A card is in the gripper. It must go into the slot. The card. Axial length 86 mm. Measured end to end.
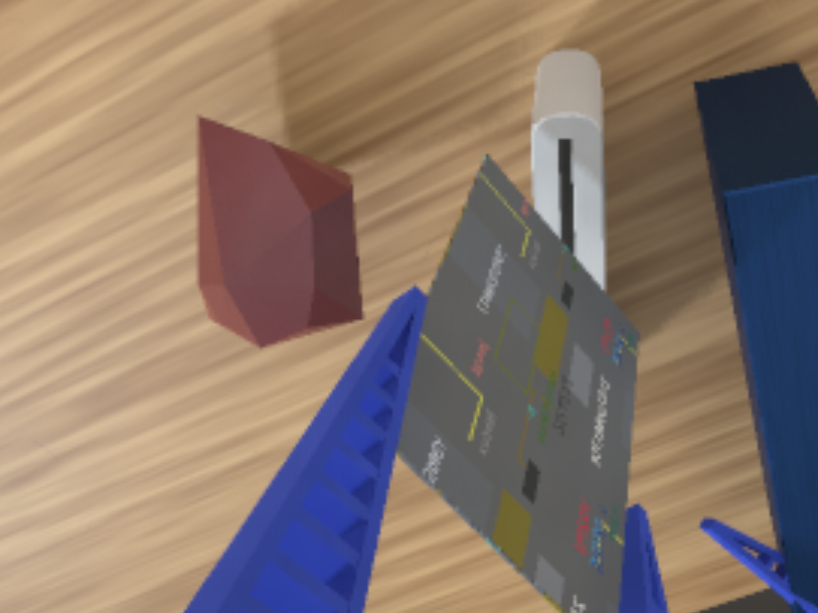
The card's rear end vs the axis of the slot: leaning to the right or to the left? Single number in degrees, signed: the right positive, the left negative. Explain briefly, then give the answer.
Tip at (565, 247)
50 mm back along its center line: (534, 393)
If it were straight, that would be at (562, 398)
The difference has a component of 28.0 px to the left
At about 5.76 px/mm, that's 28.0 / 5.76 = 4.9 mm
Its rear end leans asin(4.9 / 50) = 6° that way, so its tip points to the right
So: -6
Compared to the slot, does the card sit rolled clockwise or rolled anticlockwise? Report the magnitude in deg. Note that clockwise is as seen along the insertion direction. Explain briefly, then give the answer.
Across its tip, its midline runs from (490, 159) to (634, 328)
Matched to the slot, that would run from (561, 139) to (568, 344)
So it's rolled about 36° anticlockwise
So: 36° anticlockwise
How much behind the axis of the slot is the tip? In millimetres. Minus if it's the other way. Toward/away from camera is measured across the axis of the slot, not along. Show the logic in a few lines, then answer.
Tip at (565, 247), slot at (568, 251)
Gap along the axis ≈ 8.6 mm
Pushed straight in, it lands at (565, 227)
Its miss has a component of 24.0 px toward the viewer
Scale that way ≈ 3.79 px/mm
Offset = 24.0 / 3.79 = 6.3 mm
So: -6.3
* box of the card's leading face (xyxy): [489, 158, 636, 329]
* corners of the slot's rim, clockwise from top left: (557, 139), (571, 139), (577, 349), (565, 349)
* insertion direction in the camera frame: [0.00, -0.51, 0.86]
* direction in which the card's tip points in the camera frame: [0.10, -0.50, 0.86]
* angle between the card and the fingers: 6°
